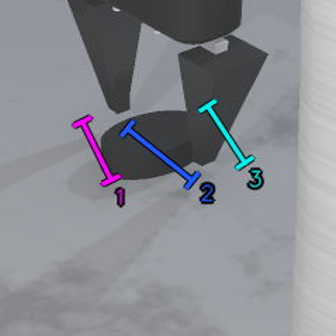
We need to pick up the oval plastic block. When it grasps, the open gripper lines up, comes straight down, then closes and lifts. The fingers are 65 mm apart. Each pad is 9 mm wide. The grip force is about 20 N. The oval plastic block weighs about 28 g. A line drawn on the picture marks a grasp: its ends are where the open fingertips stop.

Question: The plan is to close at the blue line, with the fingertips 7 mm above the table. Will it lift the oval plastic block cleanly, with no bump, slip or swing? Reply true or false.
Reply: true
